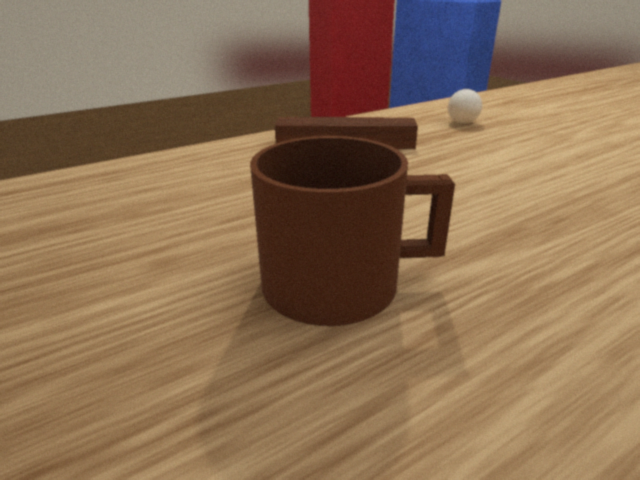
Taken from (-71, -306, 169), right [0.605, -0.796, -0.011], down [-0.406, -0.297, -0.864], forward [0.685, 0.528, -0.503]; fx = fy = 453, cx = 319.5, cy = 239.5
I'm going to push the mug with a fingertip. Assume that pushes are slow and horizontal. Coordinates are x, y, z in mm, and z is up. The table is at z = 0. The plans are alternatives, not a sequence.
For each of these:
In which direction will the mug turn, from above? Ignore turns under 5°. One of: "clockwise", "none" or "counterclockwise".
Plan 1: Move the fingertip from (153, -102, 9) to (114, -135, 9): counterclockwise
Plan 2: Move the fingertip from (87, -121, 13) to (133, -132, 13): clockwise
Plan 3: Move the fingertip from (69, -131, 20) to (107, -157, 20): none
